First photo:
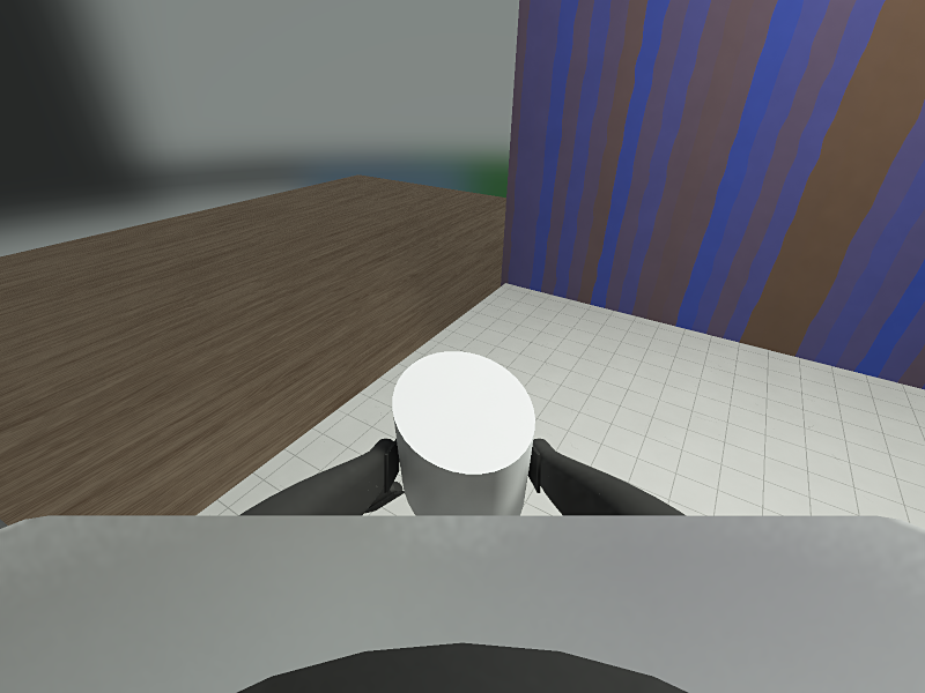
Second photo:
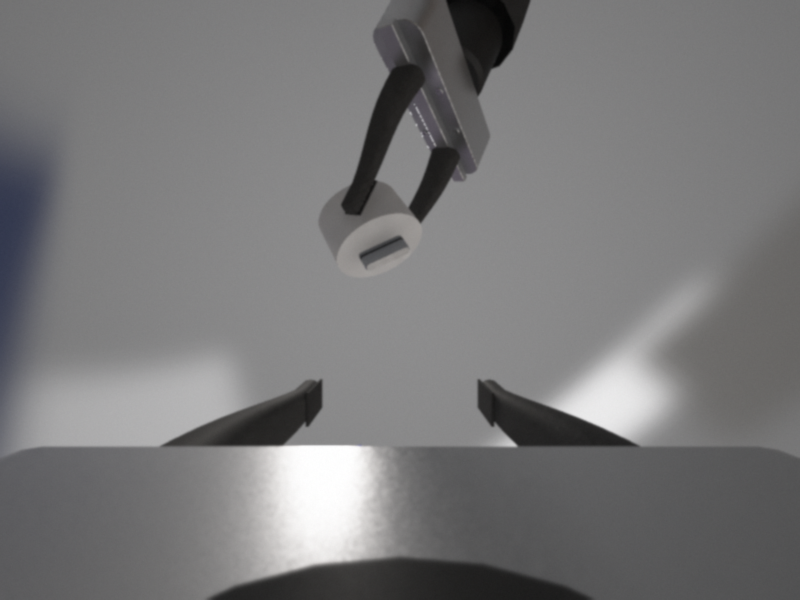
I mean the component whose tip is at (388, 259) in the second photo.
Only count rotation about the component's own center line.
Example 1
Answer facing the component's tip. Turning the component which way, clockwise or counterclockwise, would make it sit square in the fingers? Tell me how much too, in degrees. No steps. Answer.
Counterclockwise, 19°

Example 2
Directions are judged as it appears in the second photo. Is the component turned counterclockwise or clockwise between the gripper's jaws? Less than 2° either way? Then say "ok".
Clockwise

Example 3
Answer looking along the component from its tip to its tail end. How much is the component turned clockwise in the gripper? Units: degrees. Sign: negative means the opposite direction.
19

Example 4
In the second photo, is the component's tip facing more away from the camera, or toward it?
Toward
